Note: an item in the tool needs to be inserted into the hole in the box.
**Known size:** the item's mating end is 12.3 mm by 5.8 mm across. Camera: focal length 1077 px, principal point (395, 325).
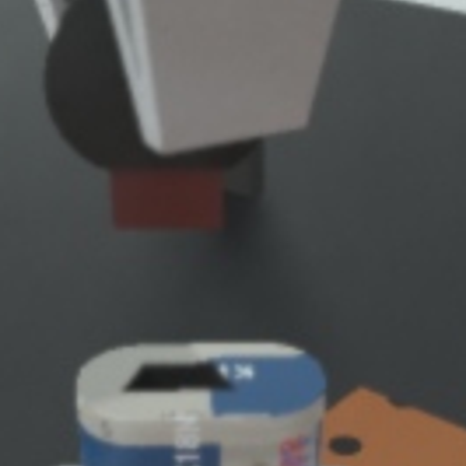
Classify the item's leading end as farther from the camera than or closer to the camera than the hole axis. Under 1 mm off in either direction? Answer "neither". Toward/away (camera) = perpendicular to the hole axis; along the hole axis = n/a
farther

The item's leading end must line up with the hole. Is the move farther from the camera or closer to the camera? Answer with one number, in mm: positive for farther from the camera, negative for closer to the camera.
-6

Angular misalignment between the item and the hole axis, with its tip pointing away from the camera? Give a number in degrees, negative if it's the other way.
2
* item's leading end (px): (169, 219)
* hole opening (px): (178, 376)
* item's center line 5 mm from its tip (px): (167, 180)
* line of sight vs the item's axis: 65 degrees
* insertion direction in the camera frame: [-0.08, 0.88, 0.47]

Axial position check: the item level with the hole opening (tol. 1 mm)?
no
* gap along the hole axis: 18 mm
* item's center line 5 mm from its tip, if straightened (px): (168, 179)
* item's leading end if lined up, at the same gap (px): (176, 240)
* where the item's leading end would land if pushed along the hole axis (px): (171, 351)
